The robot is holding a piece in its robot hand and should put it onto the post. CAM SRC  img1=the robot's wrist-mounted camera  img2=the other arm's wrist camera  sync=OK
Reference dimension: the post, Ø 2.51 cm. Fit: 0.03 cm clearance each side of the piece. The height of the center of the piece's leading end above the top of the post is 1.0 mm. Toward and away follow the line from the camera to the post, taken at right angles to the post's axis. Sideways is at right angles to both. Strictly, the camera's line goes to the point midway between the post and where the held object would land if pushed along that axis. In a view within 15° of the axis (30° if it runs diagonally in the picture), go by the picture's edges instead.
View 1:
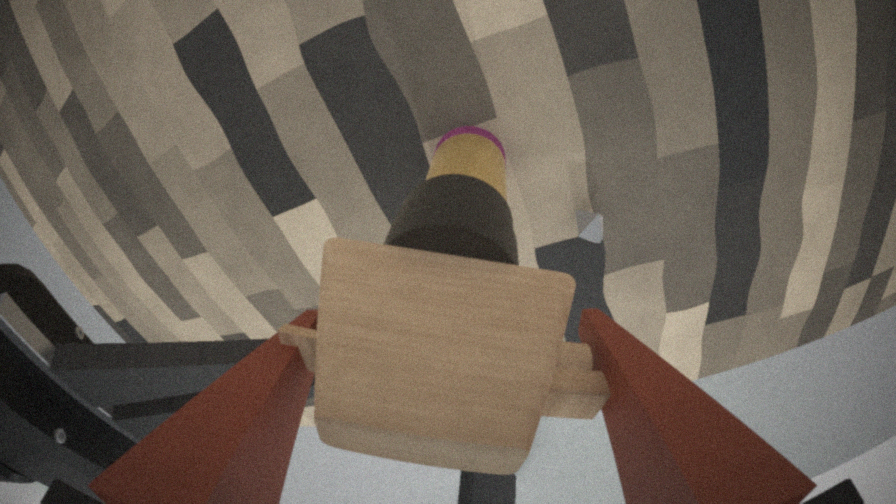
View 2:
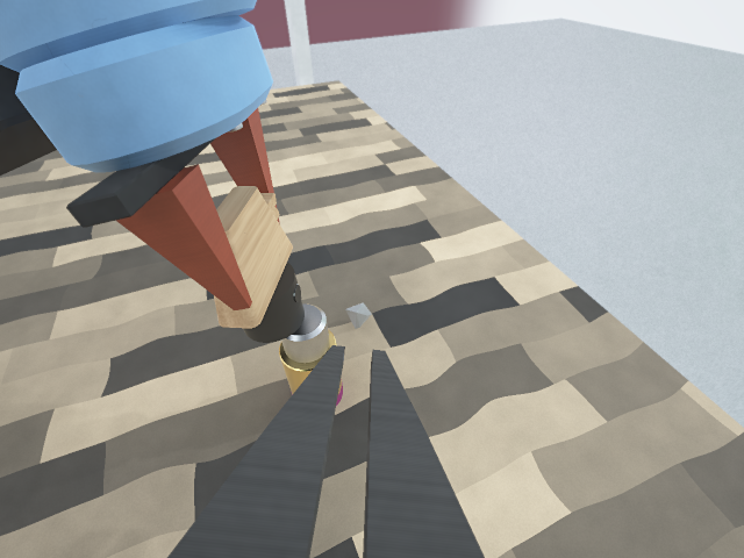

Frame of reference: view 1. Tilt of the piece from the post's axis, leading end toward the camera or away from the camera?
Away
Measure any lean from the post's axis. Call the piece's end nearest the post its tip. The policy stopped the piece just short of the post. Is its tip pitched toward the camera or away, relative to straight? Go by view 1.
Its tip is pitched away from the camera.
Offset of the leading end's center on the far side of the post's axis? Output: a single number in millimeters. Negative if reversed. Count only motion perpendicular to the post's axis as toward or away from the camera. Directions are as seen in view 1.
-14
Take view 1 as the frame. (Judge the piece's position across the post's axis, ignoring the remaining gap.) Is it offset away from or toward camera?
Toward
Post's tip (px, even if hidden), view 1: [455, 261]
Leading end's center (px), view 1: [455, 225]
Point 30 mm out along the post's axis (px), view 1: [444, 340]
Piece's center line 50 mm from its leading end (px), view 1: [432, 373]
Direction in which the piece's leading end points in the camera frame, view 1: [0.11, -0.58, 0.81]
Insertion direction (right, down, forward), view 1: [0.11, -0.62, 0.78]
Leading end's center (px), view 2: [274, 318]
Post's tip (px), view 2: [301, 319]
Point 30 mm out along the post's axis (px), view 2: [291, 276]
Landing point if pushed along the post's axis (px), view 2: [274, 319]
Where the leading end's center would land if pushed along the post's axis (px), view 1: [456, 223]
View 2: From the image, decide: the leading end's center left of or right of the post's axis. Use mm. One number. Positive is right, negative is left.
-13
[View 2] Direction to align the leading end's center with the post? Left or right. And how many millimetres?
Right, 13 mm
